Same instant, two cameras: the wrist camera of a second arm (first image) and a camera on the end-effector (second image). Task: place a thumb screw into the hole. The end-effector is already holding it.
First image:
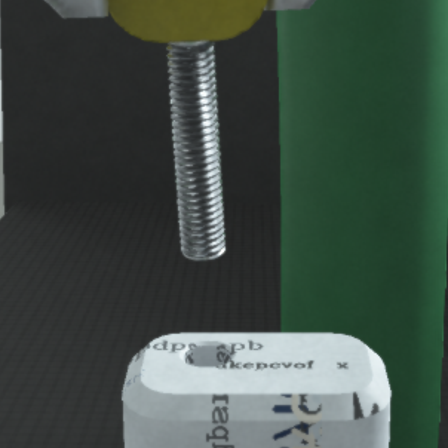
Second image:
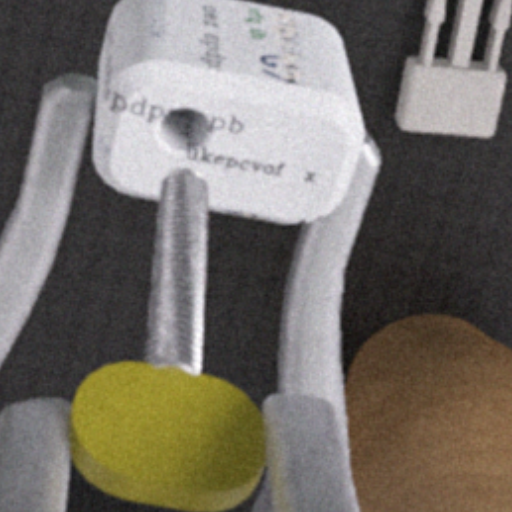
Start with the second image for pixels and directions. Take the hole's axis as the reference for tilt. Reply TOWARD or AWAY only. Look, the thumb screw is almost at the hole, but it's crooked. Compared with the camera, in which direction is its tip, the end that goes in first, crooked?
TOWARD
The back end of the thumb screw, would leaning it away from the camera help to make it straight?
No
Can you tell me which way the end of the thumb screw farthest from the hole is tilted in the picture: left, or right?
Left
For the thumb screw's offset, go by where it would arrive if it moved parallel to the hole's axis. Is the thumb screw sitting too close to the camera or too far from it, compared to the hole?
Too close
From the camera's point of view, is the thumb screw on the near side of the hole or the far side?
The near side.
